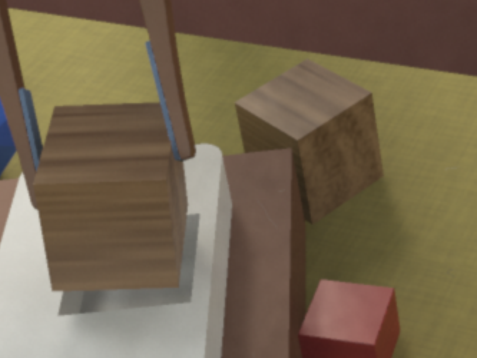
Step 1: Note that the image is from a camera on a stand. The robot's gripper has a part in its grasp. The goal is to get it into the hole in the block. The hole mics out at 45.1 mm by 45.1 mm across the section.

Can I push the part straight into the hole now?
No. Tilt the part's tail end 5° left, pivoting on its bottom. Shift the part 2 mm right and 3 mm farther from the camera. Then guide it straight in.
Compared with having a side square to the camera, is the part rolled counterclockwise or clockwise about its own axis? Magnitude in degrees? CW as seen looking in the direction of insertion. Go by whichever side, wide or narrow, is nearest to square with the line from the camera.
clockwise, 12°
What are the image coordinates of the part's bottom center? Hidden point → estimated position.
(122, 246)
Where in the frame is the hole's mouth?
(131, 262)
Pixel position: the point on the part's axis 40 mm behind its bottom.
(109, 152)
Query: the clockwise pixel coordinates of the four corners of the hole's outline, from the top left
(77, 226), (200, 213), (190, 302), (57, 316)
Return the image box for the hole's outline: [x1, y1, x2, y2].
[57, 213, 200, 316]
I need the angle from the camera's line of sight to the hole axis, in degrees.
50°
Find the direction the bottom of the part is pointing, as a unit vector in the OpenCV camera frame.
[0.05, 0.88, 0.47]
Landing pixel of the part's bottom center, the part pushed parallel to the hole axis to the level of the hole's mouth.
(128, 269)
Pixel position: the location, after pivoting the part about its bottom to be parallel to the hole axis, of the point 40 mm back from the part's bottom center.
(98, 152)
